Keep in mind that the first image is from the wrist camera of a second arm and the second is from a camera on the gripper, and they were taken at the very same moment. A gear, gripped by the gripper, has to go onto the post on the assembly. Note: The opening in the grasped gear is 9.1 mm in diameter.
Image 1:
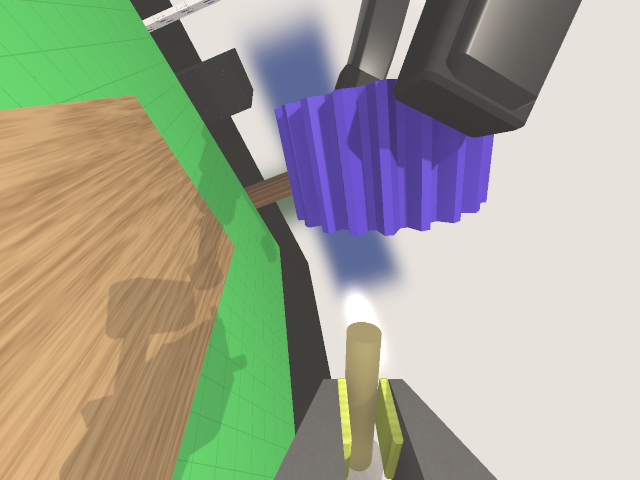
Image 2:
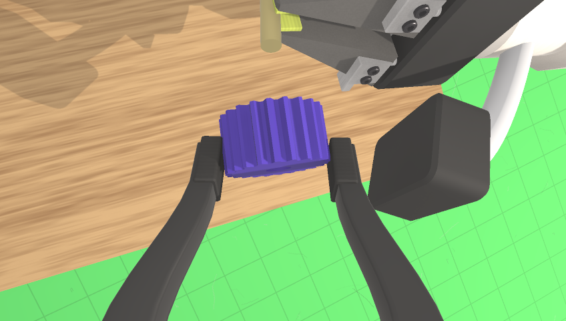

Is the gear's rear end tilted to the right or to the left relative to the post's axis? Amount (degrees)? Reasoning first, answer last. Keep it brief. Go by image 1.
Leading end at (382, 198)
10 mm back along its center line: (379, 149)
If it were straight, that would be at (386, 148)
The difference has a component of 6.5 px to the left
At about 5.21 px/mm, that's 6.5 / 5.21 = 1.2 mm
Its rear end leans asin(1.2 / 10) = 7° that way, so its leading end points to the right
Final answer: left, 7°

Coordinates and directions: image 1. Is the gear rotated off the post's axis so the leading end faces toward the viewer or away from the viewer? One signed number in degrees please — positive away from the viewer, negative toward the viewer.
+10

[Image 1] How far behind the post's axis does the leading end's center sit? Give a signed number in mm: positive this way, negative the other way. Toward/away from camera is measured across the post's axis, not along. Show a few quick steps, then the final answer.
Image 1: leading end at (382, 198), post at (363, 331)
Image 2: leading end at (270, 114), post at (271, 46)
Let g be the gap along the axis, d the offset away from image 1's camera, and s the offset to the right in image 1
s ≈ 2.3 mm
In image 1 it looks 26.9 mm out along the axis: 0.82 g + 0.58 d - 0.01 s = 26.9
In image 2 it looks -0.6 mm across the axis (right is positive): -0.91 d + 0.41 s = -0.6
Solving: g = 31.6 mm, d = 1.7 mm
Final answer: +1.7
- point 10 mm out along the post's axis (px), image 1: (366, 294)
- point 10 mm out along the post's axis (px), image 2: (271, 67)
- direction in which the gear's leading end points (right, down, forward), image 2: [-0.14, -0.98, 0.15]
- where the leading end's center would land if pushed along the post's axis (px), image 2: (269, 41)
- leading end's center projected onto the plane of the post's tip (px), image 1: (373, 328)
